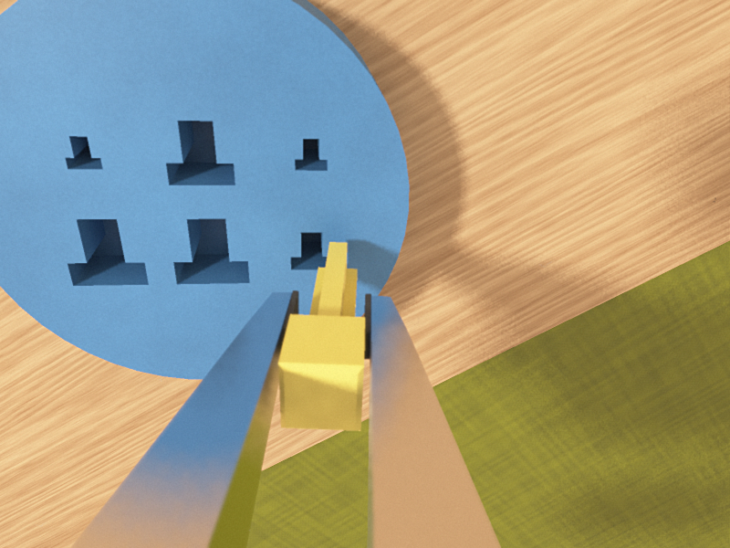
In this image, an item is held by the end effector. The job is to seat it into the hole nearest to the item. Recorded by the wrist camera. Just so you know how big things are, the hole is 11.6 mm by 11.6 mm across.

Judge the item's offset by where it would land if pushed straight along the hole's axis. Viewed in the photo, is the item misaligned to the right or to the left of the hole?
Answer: Right
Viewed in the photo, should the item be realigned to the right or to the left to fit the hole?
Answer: Left
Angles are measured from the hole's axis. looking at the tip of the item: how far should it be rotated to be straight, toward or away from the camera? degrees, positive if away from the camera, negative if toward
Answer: -4°
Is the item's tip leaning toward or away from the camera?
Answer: It's leaning away from the camera.
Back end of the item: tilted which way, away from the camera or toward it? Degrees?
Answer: Toward the camera, 4°
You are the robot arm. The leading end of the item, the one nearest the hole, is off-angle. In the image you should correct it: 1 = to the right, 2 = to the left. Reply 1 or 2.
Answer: 2
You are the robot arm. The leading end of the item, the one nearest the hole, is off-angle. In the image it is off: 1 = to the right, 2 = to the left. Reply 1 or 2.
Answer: 1
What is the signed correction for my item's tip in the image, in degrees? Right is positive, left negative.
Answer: -6°
